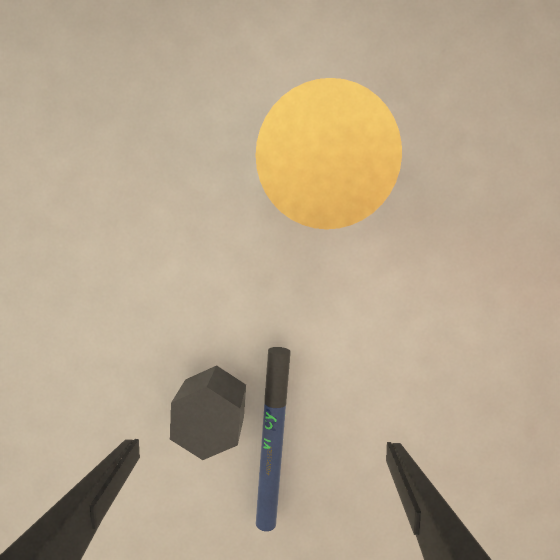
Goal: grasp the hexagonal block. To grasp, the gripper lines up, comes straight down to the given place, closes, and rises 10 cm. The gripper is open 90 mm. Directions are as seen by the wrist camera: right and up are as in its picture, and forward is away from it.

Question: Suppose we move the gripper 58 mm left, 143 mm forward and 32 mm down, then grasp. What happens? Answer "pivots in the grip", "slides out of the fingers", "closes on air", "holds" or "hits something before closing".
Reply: holds

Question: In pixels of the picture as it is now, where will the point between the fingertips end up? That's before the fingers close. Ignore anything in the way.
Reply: [188, 411]

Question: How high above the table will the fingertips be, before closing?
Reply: 18 mm
